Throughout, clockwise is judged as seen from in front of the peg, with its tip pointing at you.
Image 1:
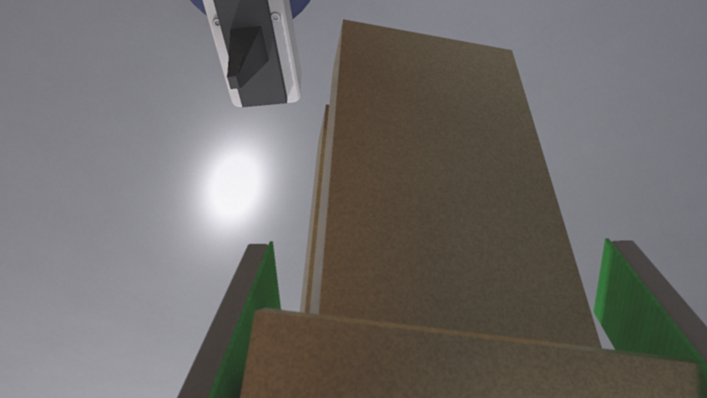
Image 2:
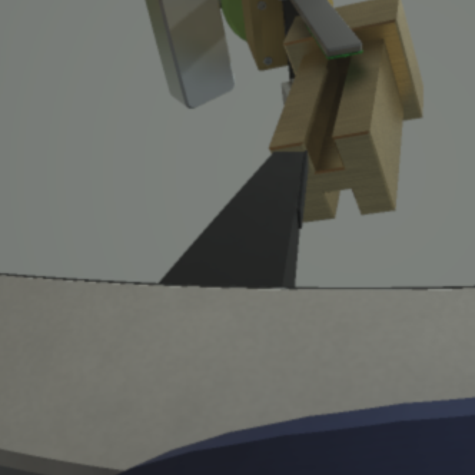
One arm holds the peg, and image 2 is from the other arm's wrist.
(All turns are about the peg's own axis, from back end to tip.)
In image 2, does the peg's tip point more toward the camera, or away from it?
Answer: Toward
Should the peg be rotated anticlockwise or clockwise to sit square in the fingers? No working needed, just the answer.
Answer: Clockwise
